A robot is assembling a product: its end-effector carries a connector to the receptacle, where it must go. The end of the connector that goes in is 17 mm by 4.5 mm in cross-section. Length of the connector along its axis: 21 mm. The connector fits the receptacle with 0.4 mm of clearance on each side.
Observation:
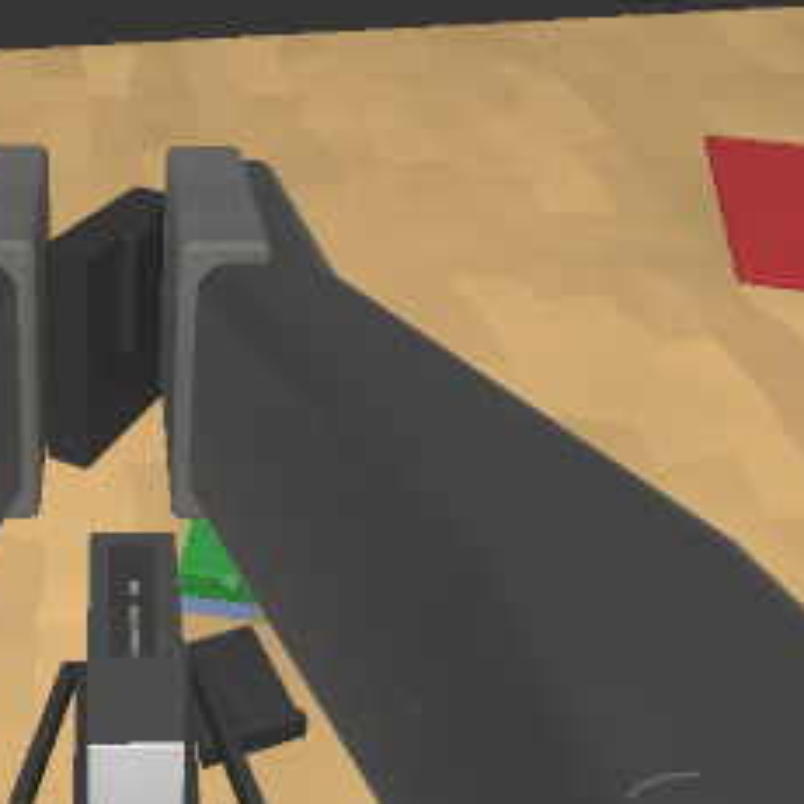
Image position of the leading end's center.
(110, 423)
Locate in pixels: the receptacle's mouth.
(134, 596)
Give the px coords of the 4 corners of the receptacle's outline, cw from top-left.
(109, 544), (156, 544), (162, 655), (109, 656)
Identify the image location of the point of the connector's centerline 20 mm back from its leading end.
(112, 234)
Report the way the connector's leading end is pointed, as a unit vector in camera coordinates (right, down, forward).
[-0.01, 0.90, 0.43]
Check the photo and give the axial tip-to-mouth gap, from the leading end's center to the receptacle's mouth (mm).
22.0 mm
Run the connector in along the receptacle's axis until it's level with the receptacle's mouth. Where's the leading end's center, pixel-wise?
(112, 600)
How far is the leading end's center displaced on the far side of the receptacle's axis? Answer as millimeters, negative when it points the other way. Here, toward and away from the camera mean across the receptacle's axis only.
-0.6
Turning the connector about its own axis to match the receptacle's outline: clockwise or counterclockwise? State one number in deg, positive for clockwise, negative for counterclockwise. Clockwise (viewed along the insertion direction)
-29
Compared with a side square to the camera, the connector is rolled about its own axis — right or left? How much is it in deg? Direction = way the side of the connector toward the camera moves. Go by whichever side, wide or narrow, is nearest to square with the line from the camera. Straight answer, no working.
left, 29°
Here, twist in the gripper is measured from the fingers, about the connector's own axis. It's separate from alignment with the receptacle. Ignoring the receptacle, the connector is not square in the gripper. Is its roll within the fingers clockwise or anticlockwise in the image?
Clockwise
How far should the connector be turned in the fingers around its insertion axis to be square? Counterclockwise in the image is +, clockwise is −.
29°
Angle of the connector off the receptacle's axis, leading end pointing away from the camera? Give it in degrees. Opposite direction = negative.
-1
